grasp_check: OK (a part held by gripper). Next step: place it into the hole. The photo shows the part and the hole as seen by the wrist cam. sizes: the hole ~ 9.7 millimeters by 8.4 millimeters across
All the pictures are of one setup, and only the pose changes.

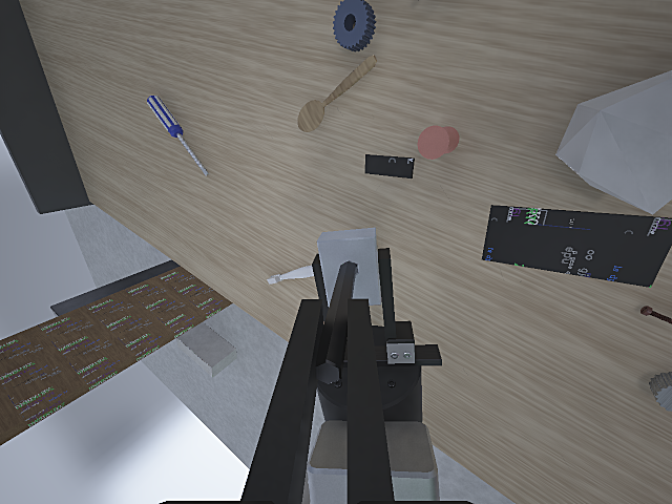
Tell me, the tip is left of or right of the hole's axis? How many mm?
Left, 0.9 mm
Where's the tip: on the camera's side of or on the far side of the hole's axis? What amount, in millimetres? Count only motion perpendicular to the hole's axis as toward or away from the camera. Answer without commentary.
Camera's side, 2.9 mm
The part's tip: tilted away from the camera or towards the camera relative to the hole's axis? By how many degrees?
Away, 1°
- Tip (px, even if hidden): (348,268)
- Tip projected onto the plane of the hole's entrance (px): (349,264)

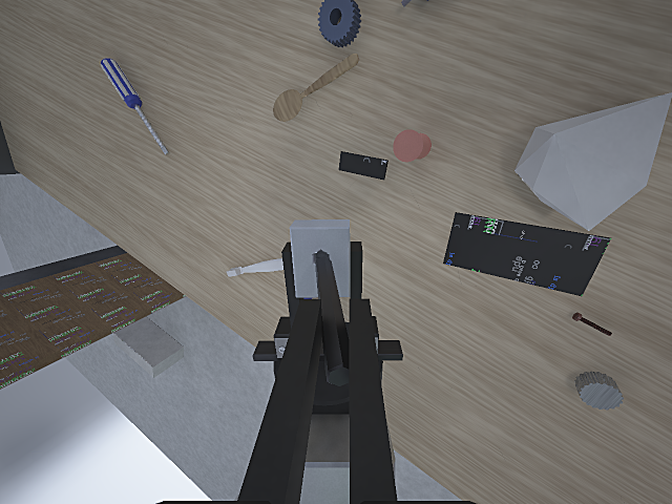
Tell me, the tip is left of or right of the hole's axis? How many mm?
Right, 1.5 mm
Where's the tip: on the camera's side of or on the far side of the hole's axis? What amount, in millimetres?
Camera's side, 0.4 mm
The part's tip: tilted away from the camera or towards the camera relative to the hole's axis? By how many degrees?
Towards, 1°
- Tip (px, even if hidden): (323,263)
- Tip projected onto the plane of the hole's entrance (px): (324,259)

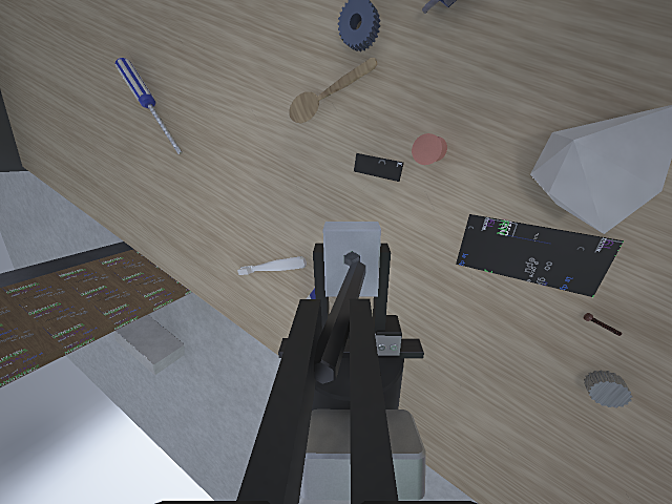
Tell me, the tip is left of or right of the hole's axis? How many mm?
Right, 2.9 mm
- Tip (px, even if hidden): (358,268)
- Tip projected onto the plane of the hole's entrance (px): (357,259)

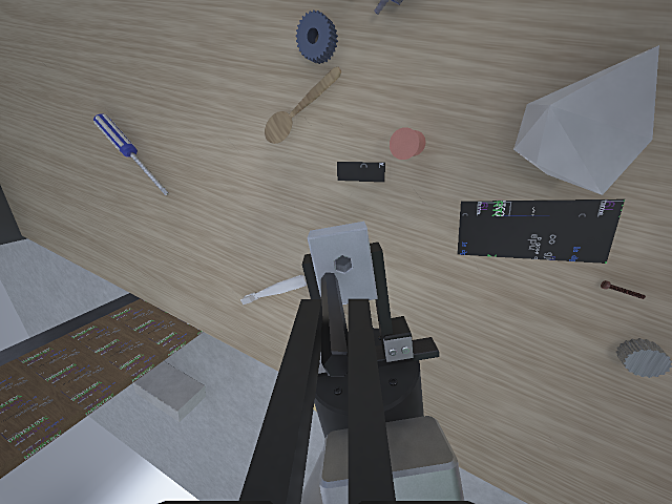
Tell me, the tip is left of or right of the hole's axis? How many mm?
Left, 7.3 mm
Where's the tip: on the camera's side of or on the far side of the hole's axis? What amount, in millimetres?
Far side, 6.9 mm
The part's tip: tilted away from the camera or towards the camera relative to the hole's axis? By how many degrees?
Away, 5°
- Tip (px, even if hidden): (329,279)
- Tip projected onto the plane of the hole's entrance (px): (329,276)

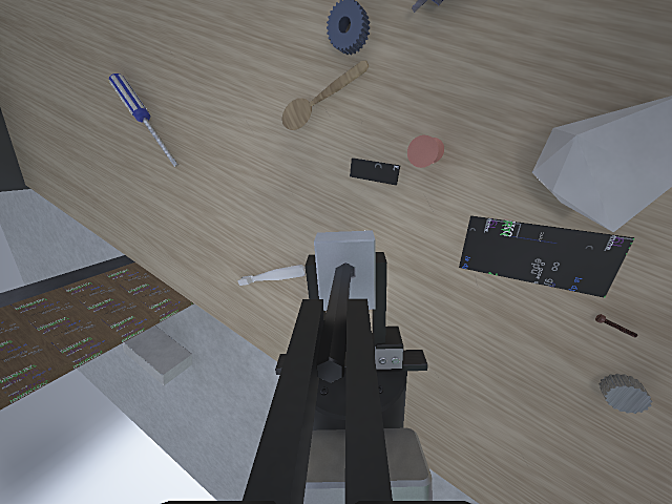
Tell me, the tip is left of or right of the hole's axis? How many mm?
Left, 1.5 mm
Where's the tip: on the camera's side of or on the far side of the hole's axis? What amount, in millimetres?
Camera's side, 0.9 mm
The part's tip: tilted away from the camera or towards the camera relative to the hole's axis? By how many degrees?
Away, 2°
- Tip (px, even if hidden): (343,271)
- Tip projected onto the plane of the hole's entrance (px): (343,270)

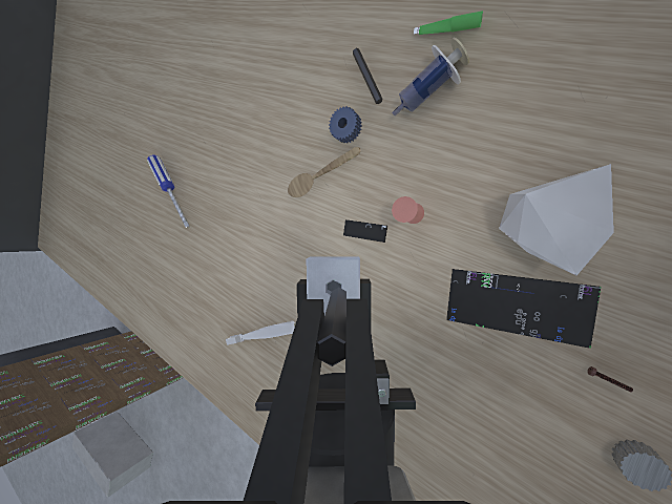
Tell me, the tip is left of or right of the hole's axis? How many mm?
Right, 3.3 mm
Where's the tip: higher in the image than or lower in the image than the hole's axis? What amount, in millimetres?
Lower, 0.9 mm
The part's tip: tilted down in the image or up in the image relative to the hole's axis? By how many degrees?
0°
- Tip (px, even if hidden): (338,295)
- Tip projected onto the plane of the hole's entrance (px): (339,290)

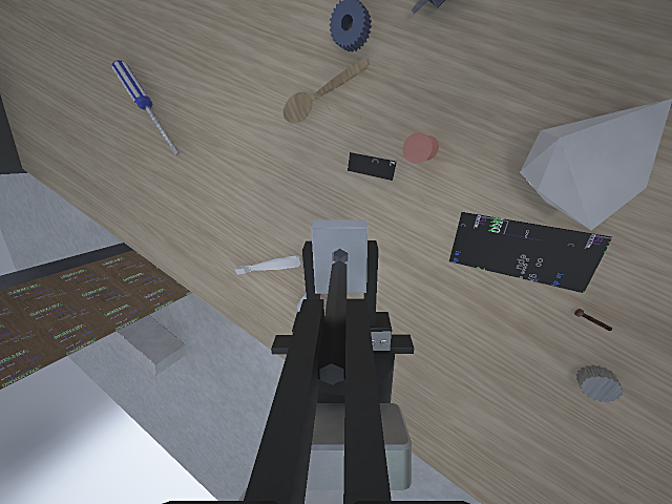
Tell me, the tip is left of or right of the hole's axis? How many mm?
0.0 mm
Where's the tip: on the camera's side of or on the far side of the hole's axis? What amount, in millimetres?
0.0 mm
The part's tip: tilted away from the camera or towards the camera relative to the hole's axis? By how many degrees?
0°
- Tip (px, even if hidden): (339,267)
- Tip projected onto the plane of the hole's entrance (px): (340,257)

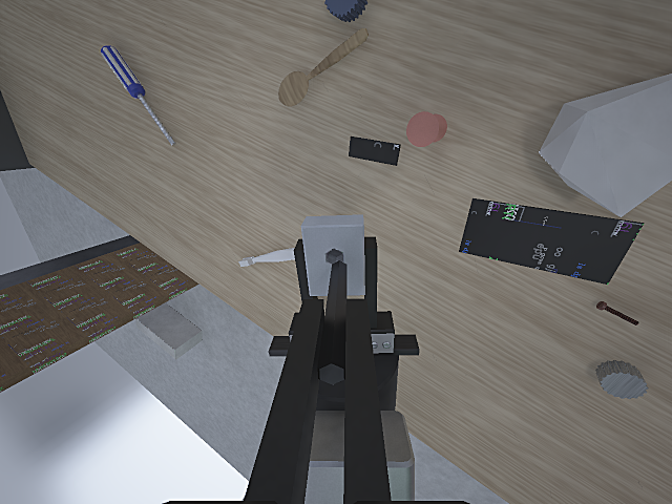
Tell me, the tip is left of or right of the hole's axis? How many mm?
Right, 3.1 mm
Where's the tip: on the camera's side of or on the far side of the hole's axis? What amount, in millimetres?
Far side, 4.6 mm
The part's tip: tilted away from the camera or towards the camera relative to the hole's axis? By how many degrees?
Away, 4°
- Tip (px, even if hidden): (339,267)
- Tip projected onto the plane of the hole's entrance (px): (339,266)
